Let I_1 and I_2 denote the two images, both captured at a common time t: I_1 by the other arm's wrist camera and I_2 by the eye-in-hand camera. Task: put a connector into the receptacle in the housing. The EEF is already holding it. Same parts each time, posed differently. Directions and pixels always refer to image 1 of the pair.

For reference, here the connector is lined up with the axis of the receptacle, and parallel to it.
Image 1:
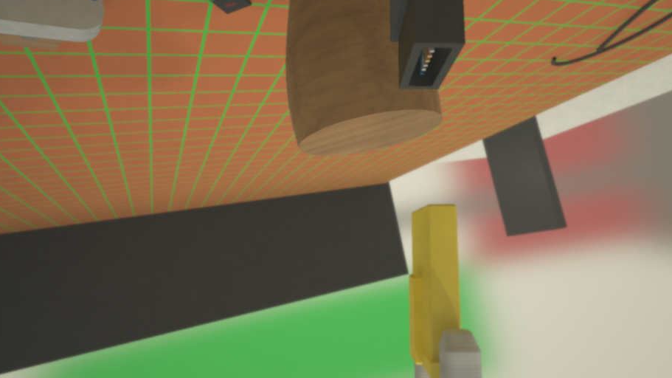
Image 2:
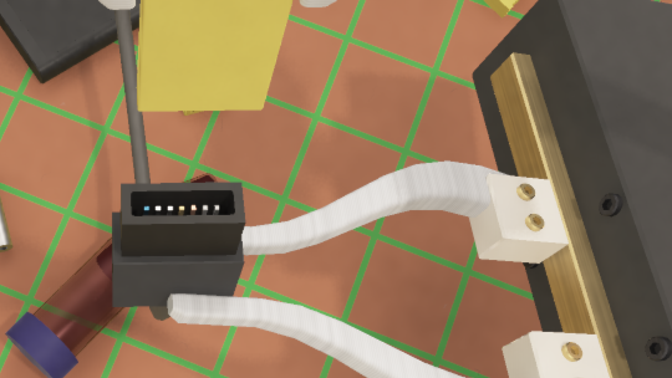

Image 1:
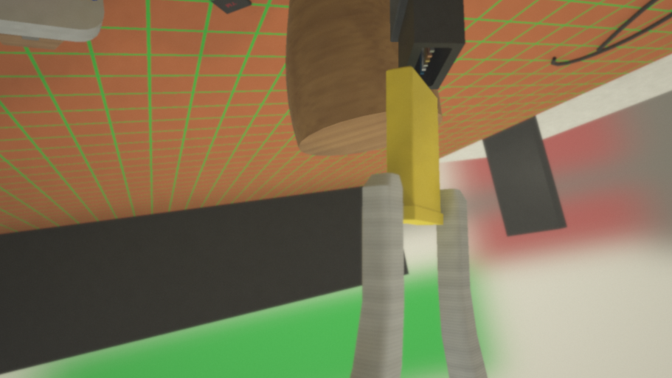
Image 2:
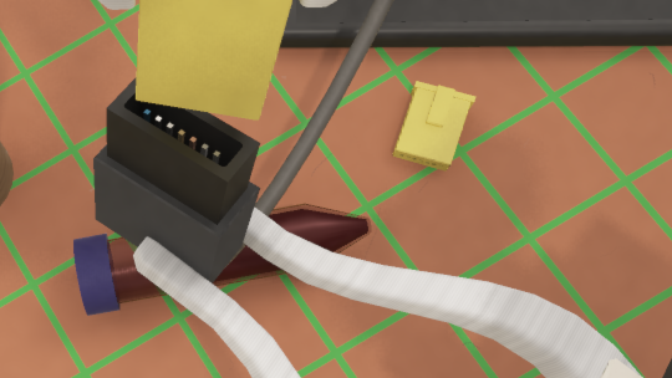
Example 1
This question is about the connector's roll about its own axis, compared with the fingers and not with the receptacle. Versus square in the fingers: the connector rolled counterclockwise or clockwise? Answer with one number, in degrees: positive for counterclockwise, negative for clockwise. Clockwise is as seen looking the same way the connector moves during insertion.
-13
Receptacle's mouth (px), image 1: (427, 69)
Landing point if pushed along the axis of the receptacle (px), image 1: (413, 67)
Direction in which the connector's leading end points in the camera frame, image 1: [0.00, -0.98, 0.18]
